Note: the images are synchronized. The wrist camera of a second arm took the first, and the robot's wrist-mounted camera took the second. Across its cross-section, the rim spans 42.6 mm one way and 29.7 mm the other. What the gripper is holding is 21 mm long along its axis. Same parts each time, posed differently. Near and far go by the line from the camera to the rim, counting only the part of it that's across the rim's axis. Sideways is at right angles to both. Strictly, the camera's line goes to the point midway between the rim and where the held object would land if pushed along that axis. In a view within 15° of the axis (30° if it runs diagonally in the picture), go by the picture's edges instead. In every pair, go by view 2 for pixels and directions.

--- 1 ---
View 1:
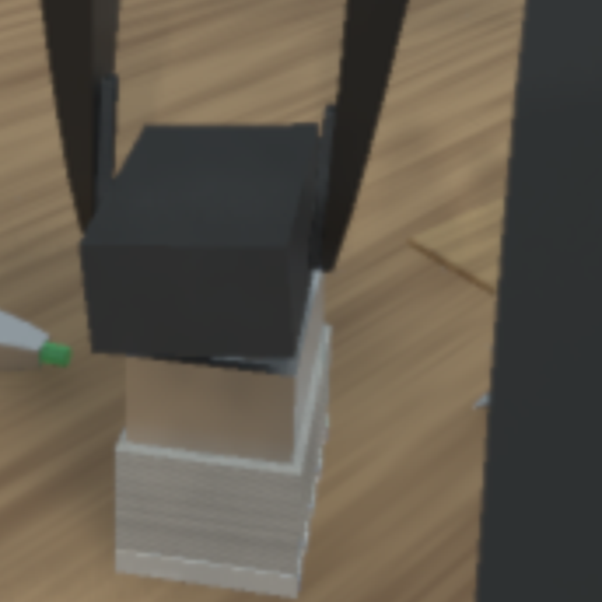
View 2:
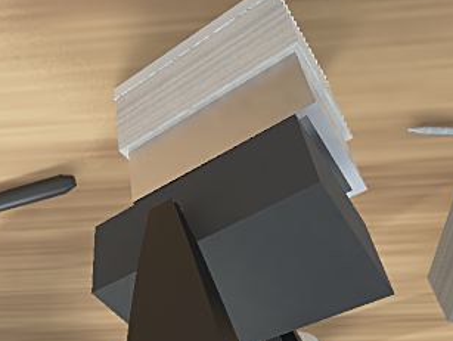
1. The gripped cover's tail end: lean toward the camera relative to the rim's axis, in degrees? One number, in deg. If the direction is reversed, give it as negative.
5
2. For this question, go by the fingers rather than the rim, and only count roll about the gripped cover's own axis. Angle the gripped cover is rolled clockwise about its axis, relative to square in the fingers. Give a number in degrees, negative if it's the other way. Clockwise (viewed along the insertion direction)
0
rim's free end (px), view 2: (247, 196)
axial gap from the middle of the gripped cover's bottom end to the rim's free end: 6.8 mm

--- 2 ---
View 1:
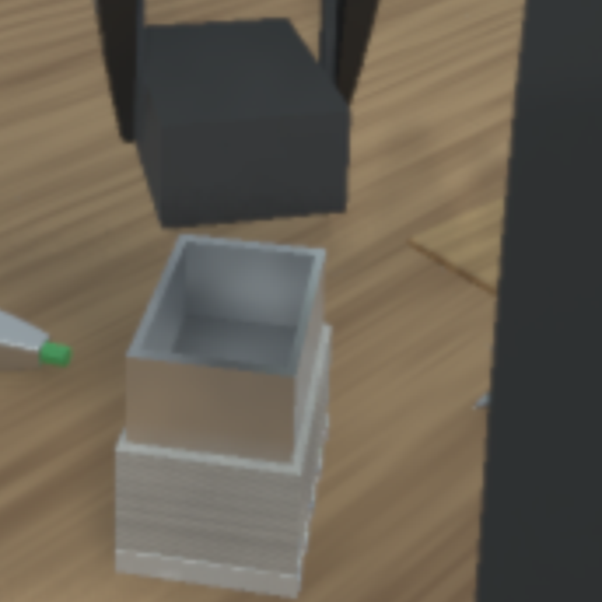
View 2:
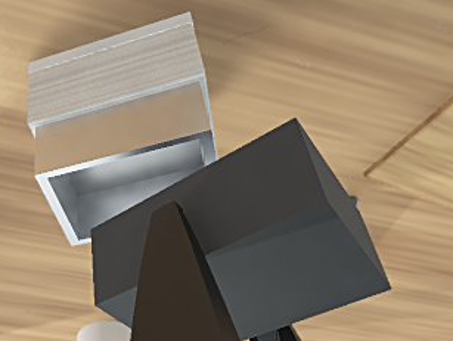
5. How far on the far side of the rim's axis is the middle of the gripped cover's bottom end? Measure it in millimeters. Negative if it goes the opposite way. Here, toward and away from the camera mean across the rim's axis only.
-5.8
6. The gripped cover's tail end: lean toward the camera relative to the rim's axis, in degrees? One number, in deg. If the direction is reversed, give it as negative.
0
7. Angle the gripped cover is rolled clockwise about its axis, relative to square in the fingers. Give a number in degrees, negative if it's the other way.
0
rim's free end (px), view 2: (133, 194)
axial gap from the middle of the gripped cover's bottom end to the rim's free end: 18.0 mm

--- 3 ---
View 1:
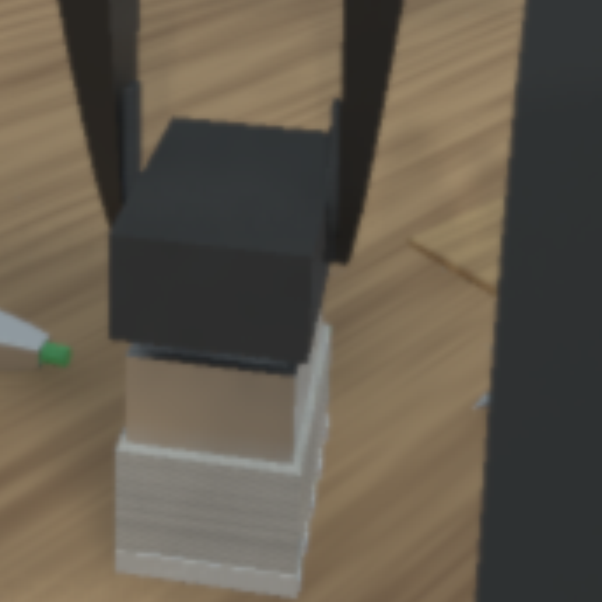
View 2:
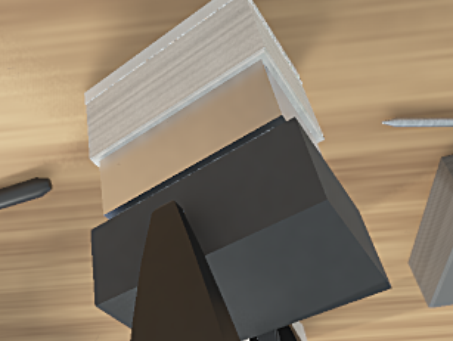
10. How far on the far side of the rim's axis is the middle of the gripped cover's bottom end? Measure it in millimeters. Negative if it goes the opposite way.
0.0
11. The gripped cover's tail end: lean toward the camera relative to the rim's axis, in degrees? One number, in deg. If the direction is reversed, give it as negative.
0
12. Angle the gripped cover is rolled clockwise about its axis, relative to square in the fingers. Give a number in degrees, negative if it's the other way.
0
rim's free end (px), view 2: (218, 205)
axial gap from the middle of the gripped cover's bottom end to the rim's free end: 4.3 mm

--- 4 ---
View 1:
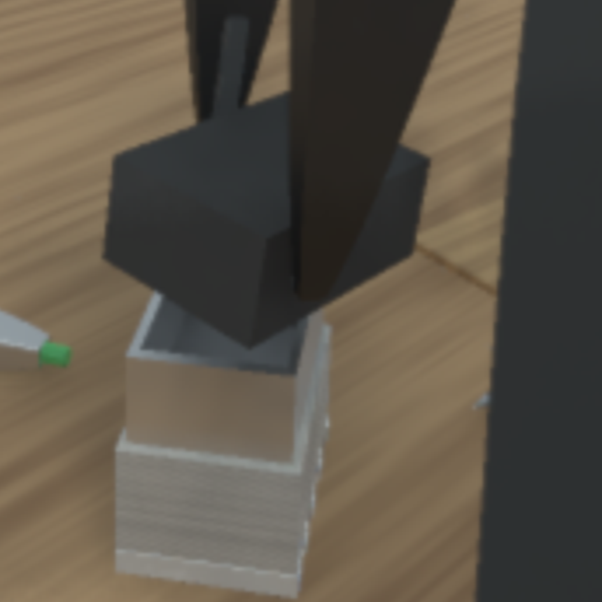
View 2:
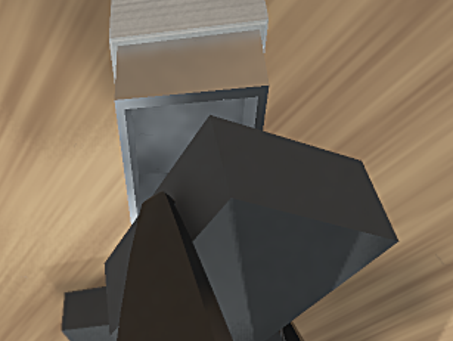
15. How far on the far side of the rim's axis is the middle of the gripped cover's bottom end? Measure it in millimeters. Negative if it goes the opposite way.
4.0
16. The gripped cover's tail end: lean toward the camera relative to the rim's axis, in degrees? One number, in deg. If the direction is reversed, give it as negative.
1
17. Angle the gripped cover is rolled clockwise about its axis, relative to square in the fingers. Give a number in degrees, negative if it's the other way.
-29
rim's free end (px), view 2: (189, 168)
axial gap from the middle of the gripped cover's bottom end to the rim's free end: 11.4 mm

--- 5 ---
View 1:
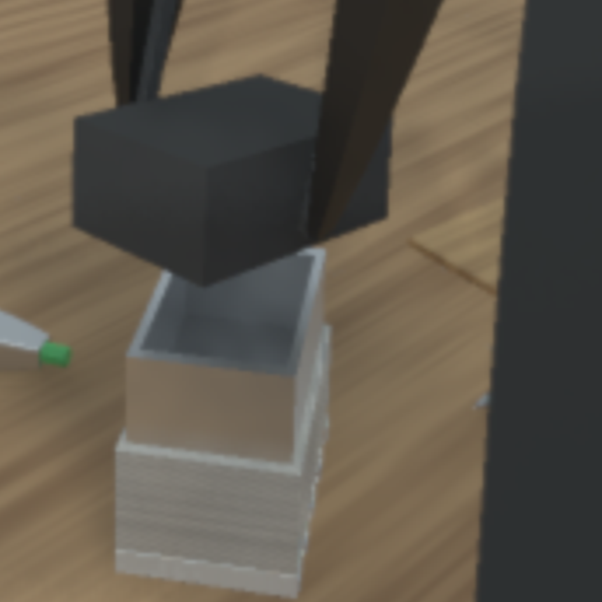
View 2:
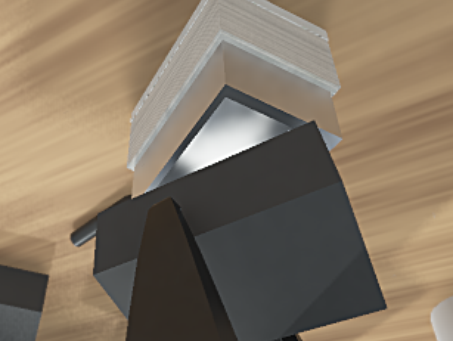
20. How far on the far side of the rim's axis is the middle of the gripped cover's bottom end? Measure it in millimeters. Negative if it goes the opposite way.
0.1
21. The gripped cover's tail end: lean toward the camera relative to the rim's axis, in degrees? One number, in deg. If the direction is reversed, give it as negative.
7
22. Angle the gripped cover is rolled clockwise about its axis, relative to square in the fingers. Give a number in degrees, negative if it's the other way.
9
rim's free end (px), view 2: (226, 178)
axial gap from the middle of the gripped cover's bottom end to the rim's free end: 15.9 mm
